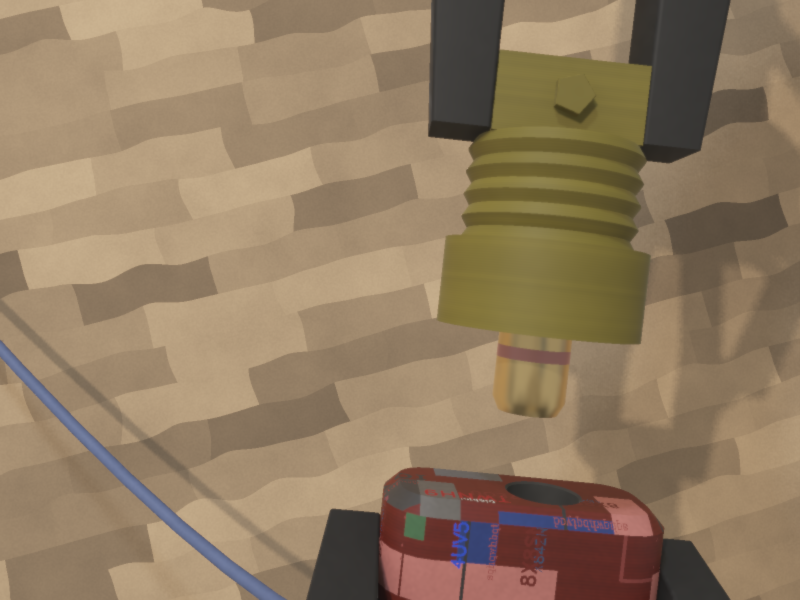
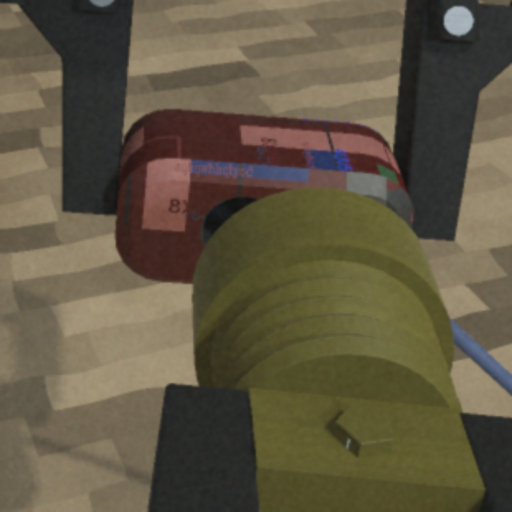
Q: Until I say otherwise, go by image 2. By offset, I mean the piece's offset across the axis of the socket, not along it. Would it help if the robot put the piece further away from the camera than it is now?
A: Yes

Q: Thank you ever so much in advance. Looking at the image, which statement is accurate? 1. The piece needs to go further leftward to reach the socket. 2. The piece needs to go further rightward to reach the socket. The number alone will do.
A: 1

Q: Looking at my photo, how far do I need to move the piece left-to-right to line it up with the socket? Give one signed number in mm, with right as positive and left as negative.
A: -8 mm

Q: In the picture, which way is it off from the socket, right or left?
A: right
